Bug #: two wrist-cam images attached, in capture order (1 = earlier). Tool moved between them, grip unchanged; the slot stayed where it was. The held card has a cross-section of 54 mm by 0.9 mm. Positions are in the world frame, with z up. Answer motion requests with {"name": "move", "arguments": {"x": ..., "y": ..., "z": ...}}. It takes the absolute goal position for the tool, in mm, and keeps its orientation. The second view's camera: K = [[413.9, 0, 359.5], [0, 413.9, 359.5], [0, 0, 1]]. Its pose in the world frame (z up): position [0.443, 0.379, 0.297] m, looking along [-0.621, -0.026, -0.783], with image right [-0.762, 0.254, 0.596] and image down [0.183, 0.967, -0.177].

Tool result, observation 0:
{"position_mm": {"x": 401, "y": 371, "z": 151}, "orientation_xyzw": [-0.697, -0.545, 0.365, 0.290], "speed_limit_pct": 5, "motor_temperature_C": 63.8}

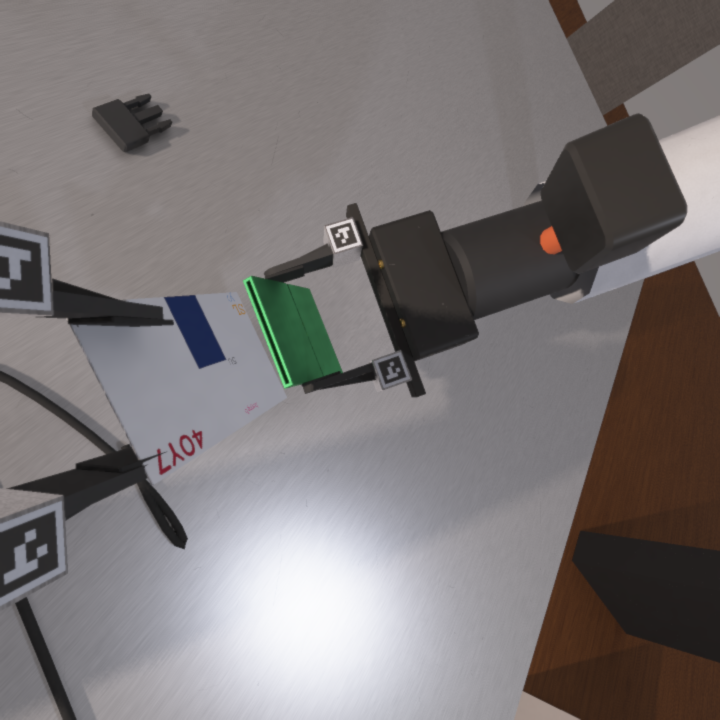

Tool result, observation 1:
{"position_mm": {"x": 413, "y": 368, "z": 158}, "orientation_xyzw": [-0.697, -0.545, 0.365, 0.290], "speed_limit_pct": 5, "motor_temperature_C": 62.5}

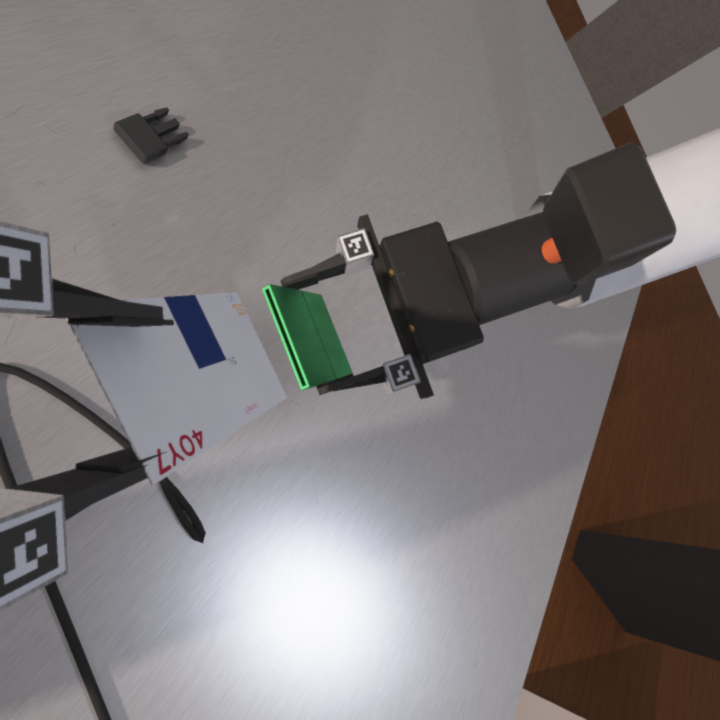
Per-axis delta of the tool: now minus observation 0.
{"x": 12, "y": -3, "z": 7}
